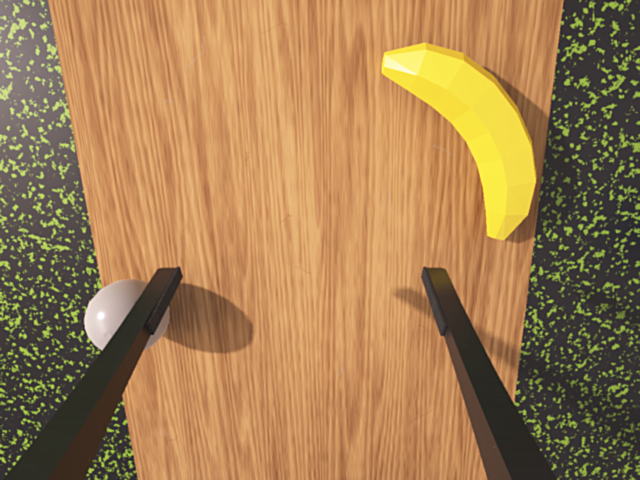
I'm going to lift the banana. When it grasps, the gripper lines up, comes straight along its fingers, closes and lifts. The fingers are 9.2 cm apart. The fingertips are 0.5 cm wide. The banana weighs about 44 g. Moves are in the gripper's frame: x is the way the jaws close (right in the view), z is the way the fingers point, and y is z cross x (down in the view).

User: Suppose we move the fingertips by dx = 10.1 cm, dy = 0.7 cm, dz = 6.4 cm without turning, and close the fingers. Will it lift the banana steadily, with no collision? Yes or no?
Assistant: Yes

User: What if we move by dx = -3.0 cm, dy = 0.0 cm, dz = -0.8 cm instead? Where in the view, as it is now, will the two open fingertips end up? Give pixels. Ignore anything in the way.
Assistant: (92, 285) and (342, 285)

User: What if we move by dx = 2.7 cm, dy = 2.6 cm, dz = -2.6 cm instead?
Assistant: (246, 372) and (500, 374)

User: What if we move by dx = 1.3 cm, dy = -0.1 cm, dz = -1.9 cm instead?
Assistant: (200, 303) and (473, 304)
